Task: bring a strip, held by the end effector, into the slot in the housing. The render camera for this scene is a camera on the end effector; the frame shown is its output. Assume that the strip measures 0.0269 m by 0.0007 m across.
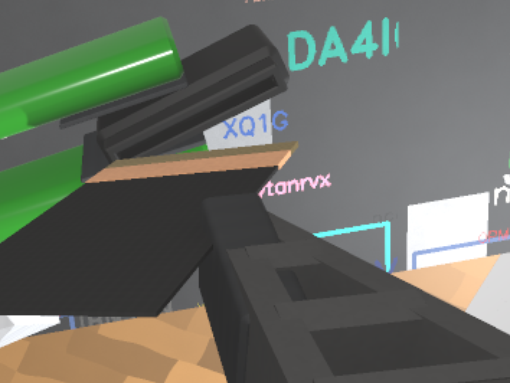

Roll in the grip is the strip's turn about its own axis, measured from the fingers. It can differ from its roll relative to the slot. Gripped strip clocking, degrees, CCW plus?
+9°
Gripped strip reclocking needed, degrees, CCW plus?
-9°
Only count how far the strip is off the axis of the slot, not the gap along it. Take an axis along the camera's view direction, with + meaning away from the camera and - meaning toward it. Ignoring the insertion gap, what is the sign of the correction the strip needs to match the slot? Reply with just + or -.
+
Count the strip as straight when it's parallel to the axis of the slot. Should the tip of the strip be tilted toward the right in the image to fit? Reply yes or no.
no
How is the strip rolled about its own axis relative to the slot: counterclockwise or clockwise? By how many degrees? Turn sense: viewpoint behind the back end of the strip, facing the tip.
13° clockwise
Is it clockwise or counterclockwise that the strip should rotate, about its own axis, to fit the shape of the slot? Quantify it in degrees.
13° counterclockwise
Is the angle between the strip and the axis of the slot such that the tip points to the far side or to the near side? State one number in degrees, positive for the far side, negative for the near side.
11
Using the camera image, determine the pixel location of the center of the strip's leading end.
(201, 153)
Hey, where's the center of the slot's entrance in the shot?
(194, 121)
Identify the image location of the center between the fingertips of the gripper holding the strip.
(72, 257)
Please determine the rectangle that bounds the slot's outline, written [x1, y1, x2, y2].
[116, 76, 276, 163]
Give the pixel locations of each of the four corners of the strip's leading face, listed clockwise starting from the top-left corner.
(118, 159), (294, 141), (295, 146), (119, 164)
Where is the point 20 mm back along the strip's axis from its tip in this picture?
(144, 203)
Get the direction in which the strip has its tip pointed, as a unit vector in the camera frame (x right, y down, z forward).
[0.47, -0.34, 0.82]
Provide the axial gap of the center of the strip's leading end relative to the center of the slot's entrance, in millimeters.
19.9
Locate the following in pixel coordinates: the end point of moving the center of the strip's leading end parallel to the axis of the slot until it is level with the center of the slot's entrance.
(187, 108)
